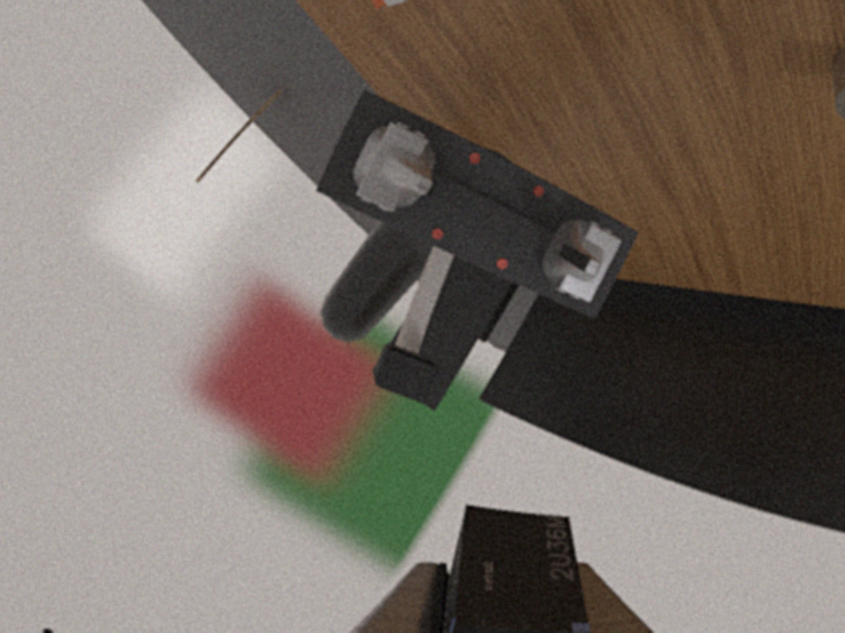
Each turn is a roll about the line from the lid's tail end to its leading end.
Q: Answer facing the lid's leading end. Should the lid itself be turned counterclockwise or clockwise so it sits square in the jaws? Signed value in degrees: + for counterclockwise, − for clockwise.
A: -11
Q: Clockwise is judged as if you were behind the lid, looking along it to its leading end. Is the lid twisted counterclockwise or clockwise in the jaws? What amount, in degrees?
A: 11 deg clockwise
